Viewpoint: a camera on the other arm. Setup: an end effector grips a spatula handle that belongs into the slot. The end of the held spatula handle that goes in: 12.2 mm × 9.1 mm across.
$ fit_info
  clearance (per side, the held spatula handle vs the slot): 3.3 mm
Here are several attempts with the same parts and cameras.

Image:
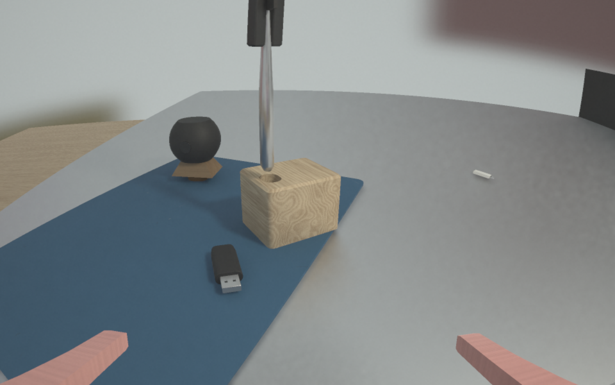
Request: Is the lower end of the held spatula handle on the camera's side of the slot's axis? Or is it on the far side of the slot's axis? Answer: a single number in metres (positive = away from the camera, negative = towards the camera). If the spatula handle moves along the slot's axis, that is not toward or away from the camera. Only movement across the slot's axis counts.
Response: -0.003
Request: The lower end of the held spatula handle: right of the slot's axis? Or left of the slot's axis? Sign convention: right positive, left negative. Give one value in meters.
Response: -0.002
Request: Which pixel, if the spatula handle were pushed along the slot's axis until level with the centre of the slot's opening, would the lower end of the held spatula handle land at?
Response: [267, 179]
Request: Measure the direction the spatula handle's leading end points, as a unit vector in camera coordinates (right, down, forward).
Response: [-0.02, 0.92, 0.40]

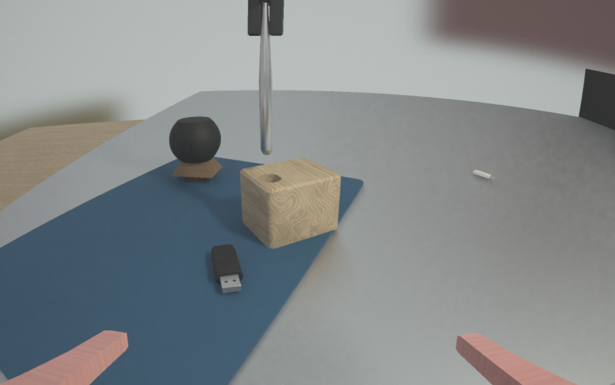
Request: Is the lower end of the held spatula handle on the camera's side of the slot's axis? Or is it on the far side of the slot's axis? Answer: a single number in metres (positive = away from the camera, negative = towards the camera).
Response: +0.011
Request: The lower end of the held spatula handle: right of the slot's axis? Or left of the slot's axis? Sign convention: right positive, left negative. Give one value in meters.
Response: -0.002
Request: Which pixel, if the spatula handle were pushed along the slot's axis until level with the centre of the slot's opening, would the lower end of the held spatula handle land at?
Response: [267, 173]
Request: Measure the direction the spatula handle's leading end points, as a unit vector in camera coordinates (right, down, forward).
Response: [0.00, 0.94, 0.33]

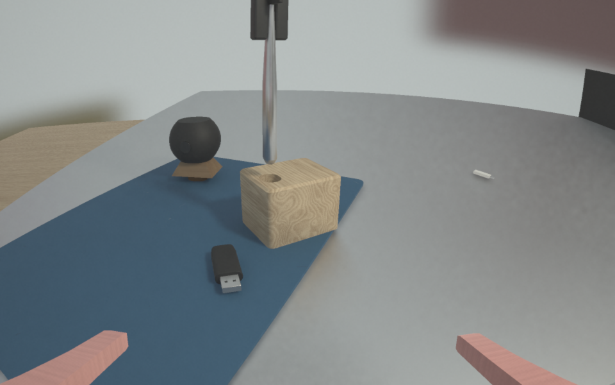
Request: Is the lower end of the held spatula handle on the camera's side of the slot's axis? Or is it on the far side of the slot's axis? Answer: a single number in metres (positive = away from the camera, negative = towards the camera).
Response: 0.000
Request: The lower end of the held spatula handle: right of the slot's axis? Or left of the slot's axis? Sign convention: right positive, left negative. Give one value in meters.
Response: 0.000
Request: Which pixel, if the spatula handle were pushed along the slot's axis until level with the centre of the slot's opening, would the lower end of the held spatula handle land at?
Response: [270, 178]
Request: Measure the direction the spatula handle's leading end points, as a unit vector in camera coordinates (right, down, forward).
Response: [-0.02, 0.92, 0.39]

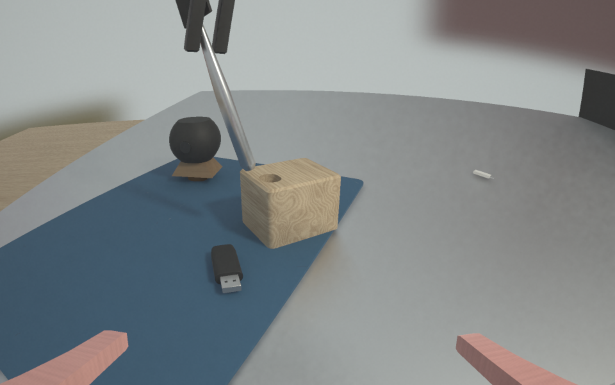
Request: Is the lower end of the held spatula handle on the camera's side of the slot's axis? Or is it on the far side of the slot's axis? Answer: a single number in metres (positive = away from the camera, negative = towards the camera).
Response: -0.008
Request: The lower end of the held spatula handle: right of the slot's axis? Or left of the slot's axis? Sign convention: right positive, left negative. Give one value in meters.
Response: -0.015
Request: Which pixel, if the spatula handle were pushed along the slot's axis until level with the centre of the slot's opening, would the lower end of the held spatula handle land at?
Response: [250, 182]
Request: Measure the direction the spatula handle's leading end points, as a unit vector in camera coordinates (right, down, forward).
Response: [0.31, 0.91, 0.29]

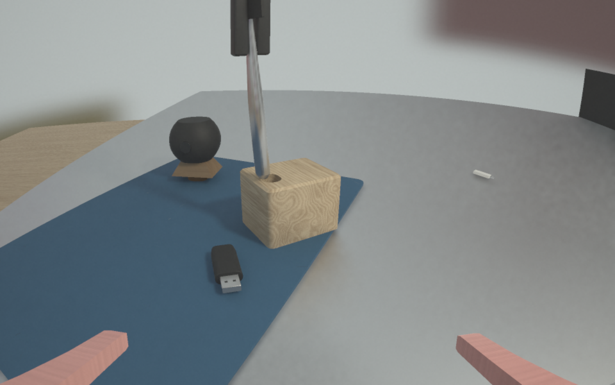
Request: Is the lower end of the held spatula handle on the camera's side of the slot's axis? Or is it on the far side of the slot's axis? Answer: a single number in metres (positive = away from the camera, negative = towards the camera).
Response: -0.003
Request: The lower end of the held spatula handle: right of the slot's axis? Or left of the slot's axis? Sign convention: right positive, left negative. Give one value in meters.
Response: -0.005
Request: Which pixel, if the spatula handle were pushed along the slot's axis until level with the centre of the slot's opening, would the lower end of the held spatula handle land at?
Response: [263, 179]
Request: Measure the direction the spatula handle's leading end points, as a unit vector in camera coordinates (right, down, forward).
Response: [0.05, 0.90, 0.44]
